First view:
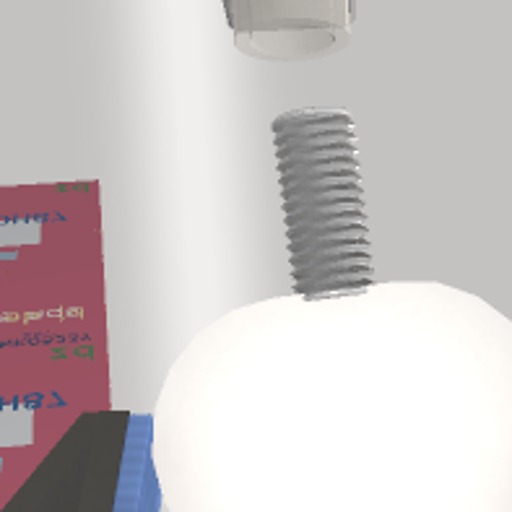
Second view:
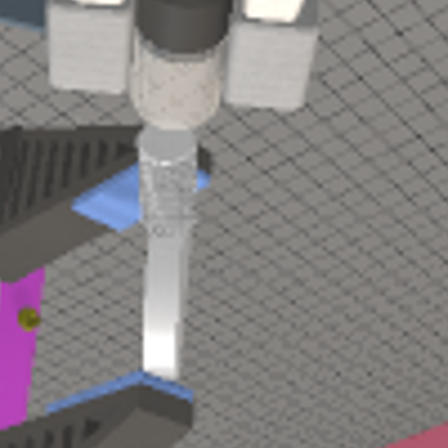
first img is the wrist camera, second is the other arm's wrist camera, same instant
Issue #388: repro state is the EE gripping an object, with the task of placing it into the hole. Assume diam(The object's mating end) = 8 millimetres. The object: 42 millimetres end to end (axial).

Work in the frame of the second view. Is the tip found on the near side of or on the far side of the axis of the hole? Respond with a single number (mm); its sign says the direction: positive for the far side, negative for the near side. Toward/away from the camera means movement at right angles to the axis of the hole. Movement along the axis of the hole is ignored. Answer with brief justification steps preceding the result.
The second view: tip at (166, 140), hole at (175, 94)
The first view: tip at (311, 117), hole at (292, 40)
Let g be the gap along the axis, d the offset away from the second view's camera, and s the offset to the right in the second view
s ≈ -0.6 mm
In the second view it looks 6.1 mm out along the axis: 0.61 g - 0.79 d = 6.1
In the first view it looks 7.2 mm out along the axis: 0.93 g + 0.01 d + 0.37 s = 7.2
Solving: g = 8.0 mm, d = -1.5 mm
=> -1.5
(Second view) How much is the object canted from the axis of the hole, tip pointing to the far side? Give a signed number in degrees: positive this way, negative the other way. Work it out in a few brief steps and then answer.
Tip at (166, 140)
30 mm back along its center line: (169, 267)
If it were straight, that would be at (156, 253)
The difference has a component of 13.5 px to the near side
At about 5.71 px/mm, that's 13.5 / 5.71 = 2.4 mm
Its back end leans asin(2.4 / 30) = 5° that way, so its tip points to the far side
=> 5
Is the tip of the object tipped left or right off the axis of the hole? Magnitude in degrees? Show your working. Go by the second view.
Tip at (166, 140)
30 mm back along its center line: (169, 267)
If it were straight, that would be at (156, 253)
The difference has a component of 13.7 px right
At about 6.58 px/mm, that's 13.7 / 6.58 = 2.1 mm
Its back end leans asin(2.1 / 30) = 4° that way, so its tip points left
=> 4° left
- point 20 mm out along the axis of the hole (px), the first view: (301, 242)
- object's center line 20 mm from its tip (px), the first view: (339, 326)
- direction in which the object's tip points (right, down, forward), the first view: [-0.13, -0.97, 0.19]
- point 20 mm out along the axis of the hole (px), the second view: (167, 180)
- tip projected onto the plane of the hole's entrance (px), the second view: (169, 103)
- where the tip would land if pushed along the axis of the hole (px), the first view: (307, 37)
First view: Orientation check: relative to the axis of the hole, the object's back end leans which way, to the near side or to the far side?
far side
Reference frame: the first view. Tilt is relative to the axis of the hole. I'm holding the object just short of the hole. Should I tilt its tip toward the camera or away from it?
Away from the camera.
